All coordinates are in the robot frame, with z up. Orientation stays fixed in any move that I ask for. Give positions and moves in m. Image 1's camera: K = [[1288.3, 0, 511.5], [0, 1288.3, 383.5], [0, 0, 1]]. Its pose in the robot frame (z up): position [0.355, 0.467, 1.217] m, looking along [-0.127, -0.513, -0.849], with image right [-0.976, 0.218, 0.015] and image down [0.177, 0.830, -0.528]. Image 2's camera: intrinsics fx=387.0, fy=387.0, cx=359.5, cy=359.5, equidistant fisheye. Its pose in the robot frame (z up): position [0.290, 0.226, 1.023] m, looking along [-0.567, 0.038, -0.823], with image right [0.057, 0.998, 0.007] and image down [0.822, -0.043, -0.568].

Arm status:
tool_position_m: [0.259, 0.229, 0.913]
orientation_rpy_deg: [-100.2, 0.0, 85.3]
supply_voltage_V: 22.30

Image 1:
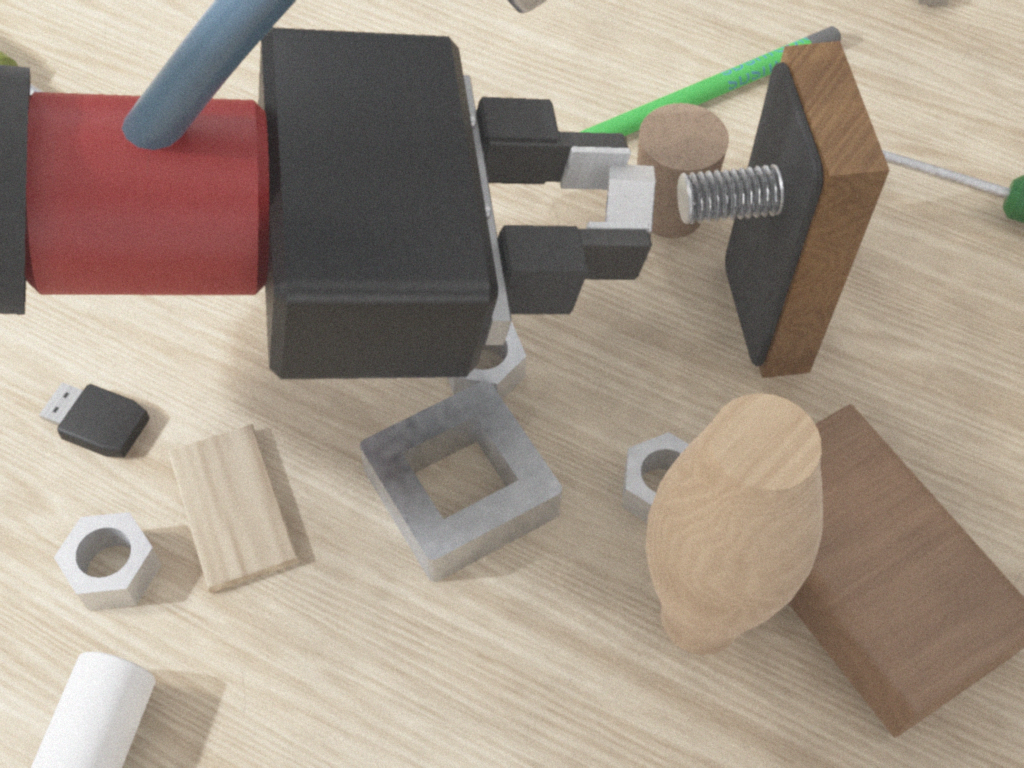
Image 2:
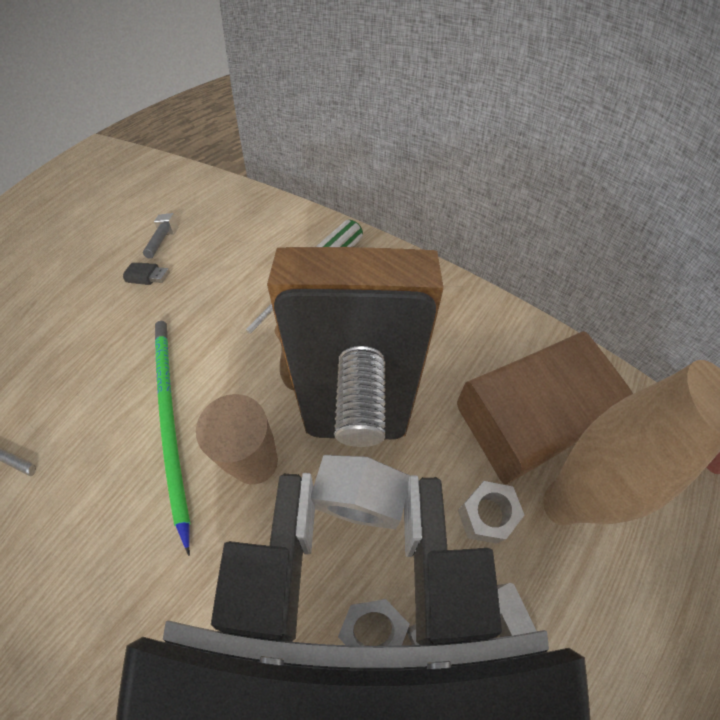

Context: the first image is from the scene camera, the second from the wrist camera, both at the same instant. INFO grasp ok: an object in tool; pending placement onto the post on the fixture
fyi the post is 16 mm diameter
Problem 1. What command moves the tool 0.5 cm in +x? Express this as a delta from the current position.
[0.005, 0.000, 0.000]

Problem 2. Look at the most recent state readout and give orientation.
[-100.2, 0.0, 85.3]
